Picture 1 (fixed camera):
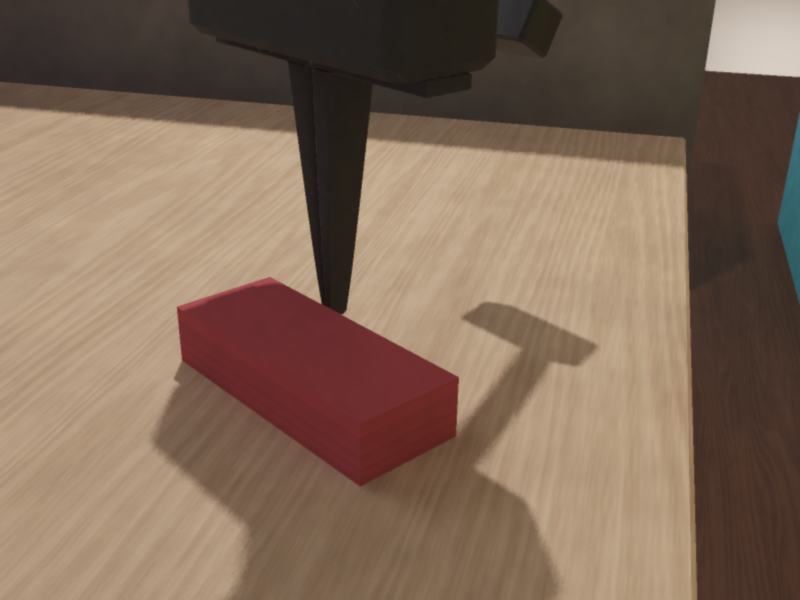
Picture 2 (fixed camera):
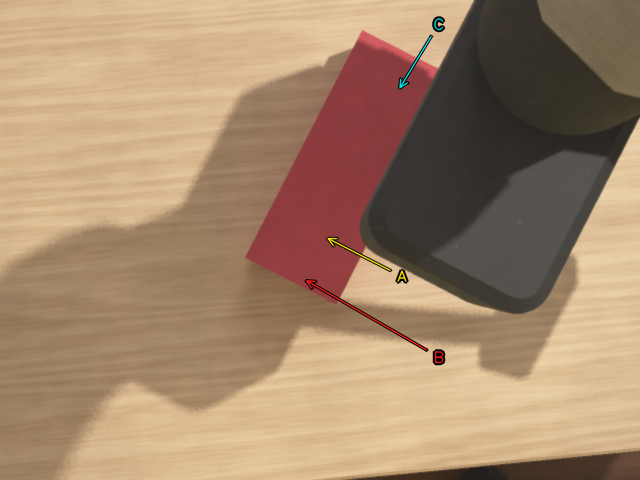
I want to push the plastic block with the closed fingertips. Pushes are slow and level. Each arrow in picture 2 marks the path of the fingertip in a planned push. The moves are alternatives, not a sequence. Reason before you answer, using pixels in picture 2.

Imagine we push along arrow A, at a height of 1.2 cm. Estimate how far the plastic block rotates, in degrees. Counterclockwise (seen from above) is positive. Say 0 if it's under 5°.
Center of mass: (348, 169)
Path: (390, 270) to (328, 238)
Looking along the push, its line passes 3.4 cm left of the center of mass.
Pushing on the left turns it clockwise.
Answer: -17

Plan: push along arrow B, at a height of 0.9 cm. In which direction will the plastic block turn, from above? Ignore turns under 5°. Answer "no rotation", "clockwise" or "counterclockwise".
Center of mass: (348, 169)
Path: (426, 350) to (306, 280)
Looking along the push, its line passes 5.6 cm left of the center of mass.
Pushing on the left turns it clockwise.
Answer: clockwise
